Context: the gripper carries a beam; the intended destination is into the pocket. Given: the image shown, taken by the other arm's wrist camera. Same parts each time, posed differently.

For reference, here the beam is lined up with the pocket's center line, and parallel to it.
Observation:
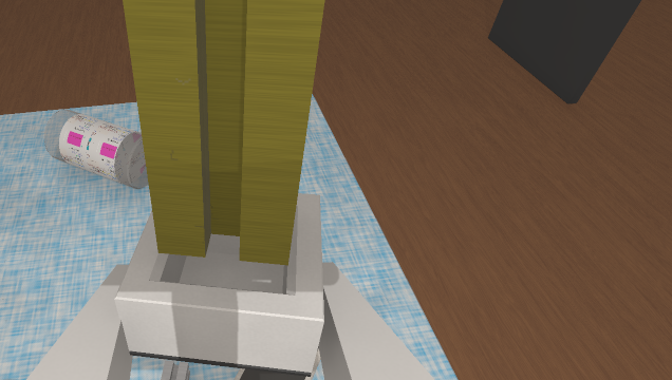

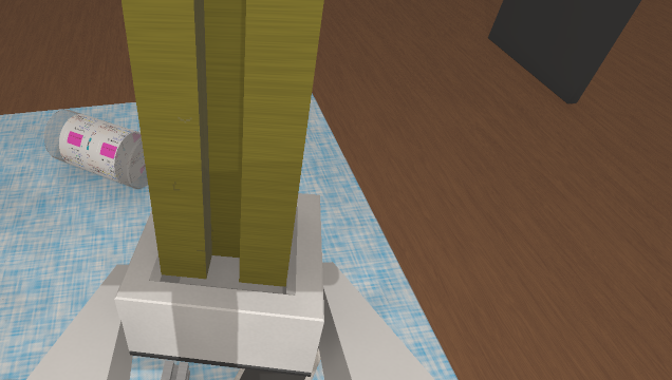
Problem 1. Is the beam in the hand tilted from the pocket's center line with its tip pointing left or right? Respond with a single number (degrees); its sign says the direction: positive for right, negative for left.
0
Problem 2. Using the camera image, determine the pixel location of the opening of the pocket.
(230, 239)

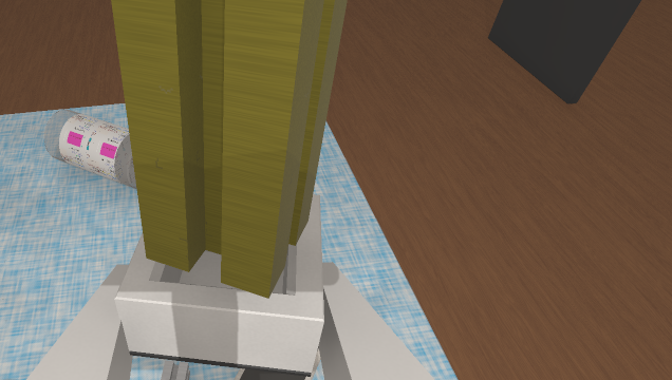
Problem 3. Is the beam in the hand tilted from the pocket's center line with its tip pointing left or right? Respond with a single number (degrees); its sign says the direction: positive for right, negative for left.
-1
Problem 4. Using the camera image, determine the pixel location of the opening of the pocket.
(230, 239)

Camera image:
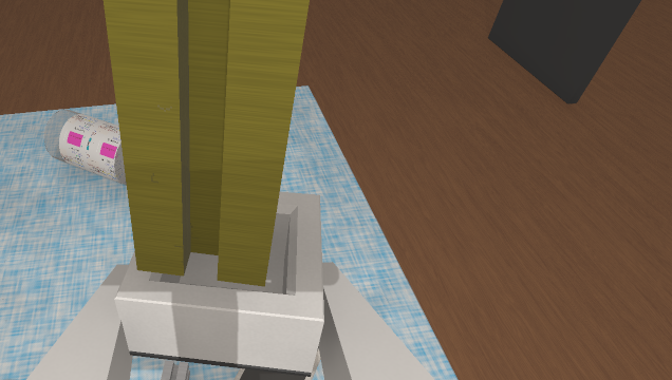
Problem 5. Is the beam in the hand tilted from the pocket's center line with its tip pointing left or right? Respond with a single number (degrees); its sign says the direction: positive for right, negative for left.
-3
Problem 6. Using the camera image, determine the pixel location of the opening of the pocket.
(230, 239)

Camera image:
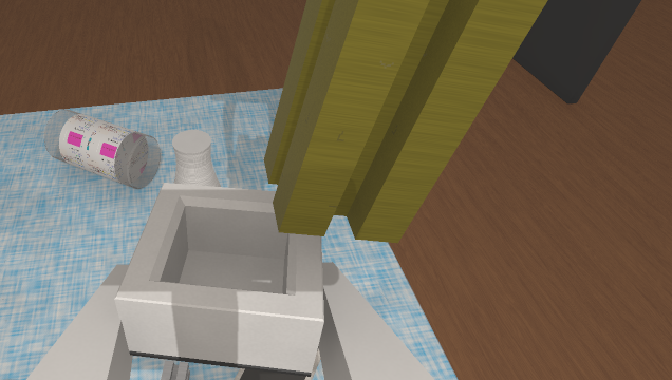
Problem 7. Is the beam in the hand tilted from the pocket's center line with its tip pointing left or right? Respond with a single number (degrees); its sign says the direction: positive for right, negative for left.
-10
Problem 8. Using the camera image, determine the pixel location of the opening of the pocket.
(230, 239)

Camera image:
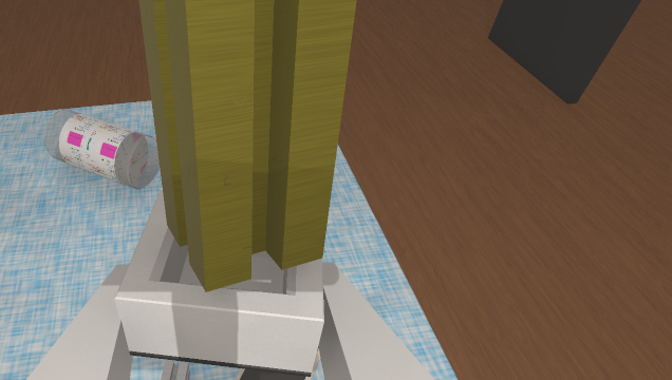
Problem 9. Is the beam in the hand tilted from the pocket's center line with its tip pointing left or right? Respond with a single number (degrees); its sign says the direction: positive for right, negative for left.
2
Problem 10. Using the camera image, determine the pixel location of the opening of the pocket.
(230, 239)

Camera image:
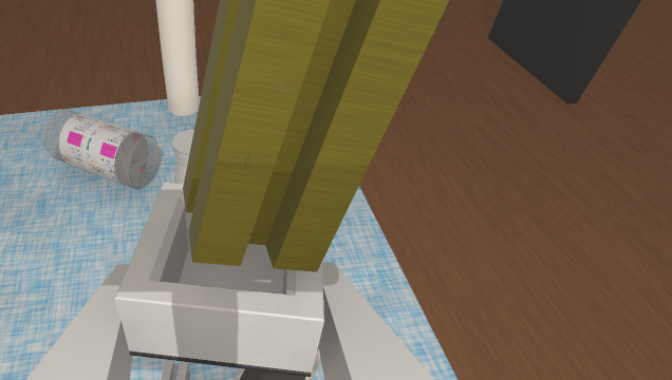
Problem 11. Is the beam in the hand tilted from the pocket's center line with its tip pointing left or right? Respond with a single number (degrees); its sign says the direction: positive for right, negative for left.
-13
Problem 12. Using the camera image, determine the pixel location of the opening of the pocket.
(230, 239)
